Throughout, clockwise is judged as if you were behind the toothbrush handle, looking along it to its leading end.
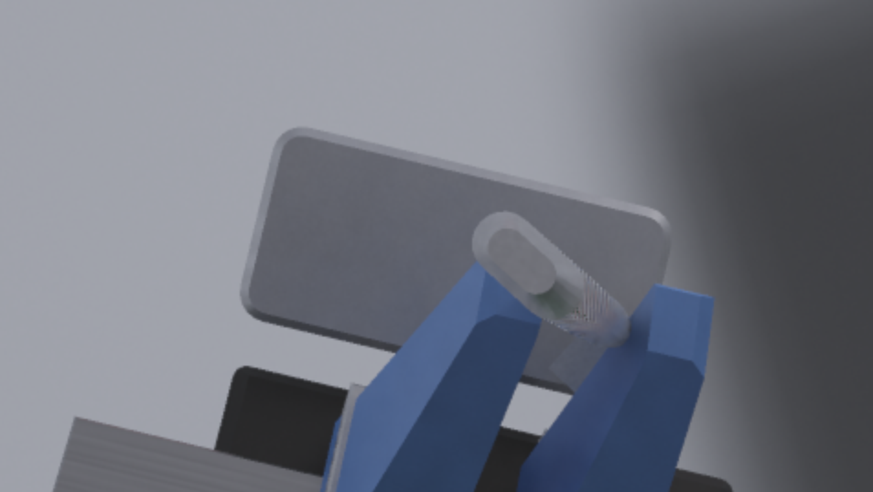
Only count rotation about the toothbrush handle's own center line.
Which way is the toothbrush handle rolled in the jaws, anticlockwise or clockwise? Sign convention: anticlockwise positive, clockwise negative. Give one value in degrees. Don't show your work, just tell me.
+30
